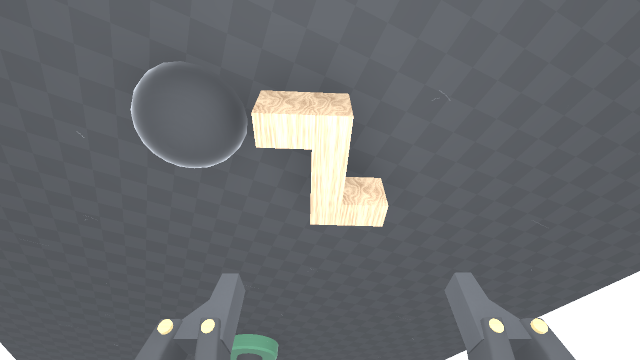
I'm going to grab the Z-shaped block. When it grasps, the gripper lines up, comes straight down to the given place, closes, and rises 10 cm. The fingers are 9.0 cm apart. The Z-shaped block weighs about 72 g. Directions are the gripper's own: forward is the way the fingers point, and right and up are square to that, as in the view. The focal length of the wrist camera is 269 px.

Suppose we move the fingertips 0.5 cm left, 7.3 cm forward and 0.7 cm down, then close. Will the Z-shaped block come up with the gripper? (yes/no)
no
